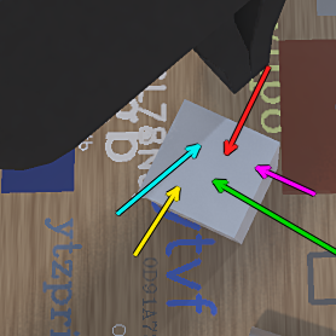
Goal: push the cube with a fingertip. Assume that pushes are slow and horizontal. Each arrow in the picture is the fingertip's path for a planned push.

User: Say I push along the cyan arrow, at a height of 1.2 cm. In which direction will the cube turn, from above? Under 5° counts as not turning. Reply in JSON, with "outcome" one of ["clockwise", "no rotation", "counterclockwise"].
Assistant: {"outcome": "clockwise"}
